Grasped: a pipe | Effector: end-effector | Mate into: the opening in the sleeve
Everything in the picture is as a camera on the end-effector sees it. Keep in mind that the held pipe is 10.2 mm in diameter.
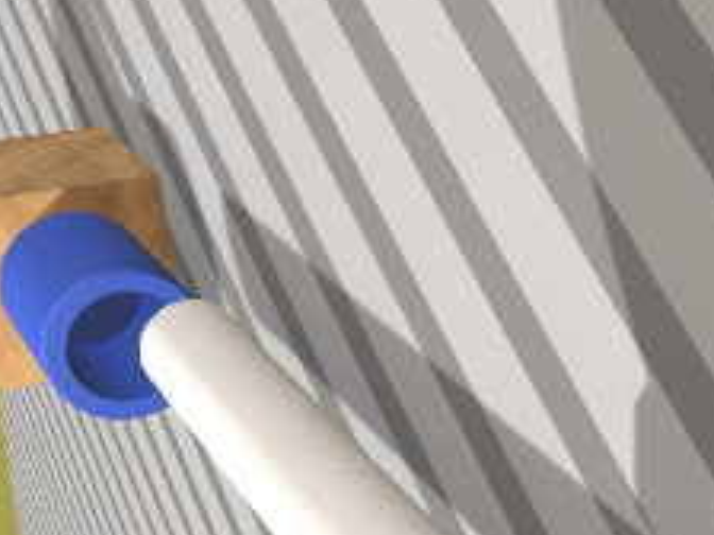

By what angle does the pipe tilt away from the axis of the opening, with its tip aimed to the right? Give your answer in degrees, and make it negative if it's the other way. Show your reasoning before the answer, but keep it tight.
Tip at [191, 347]
30 mm back along its center line: [296, 465]
If it were straight, that would be at [296, 465]
The difference has a component of 0.0 px to the right
At about 11.62 px/mm, that's 0.0 / 11.62 = 0.0 mm
Its back end leans asin(0.0 / 30) = 0° that way
Final answer: 0
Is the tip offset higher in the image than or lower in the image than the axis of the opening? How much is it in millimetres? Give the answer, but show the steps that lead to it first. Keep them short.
Tip at [191, 347], opening at [128, 347]
Gap along the axis ≈ 14.1 mm
Pushed straight in, it lands at [152, 303]
Its miss has a component of 37.7 px toward the top of the picture
Scale that way ≈ 8.69 px/mm
Offset = 37.7 / 8.69 = 4.3 mm
Final answer: Higher, 4.3 mm
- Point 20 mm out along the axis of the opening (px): [182, 415]
